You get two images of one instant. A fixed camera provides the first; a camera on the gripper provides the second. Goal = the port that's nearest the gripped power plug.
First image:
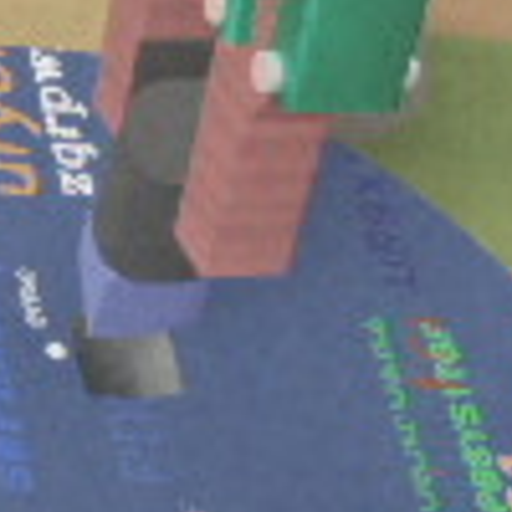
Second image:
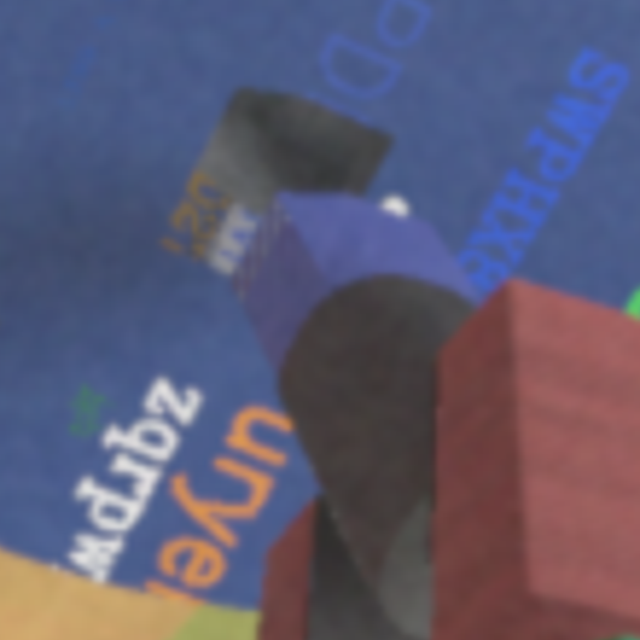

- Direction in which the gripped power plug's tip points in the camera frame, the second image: [-0.37, -0.45, 0.82]
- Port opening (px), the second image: (291, 161)
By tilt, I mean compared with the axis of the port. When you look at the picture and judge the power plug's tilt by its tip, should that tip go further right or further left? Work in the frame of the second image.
The tip should go further right.
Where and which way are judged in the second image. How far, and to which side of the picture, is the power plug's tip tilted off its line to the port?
20.6° to the left
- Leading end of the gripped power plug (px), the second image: (325, 259)
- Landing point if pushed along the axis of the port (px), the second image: (337, 185)
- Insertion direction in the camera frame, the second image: [-0.01, -0.47, 0.88]
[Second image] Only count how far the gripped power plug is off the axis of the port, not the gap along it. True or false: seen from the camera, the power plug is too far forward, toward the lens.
False
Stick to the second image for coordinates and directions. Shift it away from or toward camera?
Toward
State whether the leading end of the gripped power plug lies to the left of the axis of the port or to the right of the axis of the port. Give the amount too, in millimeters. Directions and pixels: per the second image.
Right, 4.4 mm
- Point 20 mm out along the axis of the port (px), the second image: (266, 277)
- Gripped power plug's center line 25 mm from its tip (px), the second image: (422, 428)
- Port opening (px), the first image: (125, 358)
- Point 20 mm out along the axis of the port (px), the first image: (195, 264)
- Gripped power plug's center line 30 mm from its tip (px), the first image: (177, 174)
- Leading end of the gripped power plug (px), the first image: (137, 292)
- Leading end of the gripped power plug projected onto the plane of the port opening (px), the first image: (92, 353)
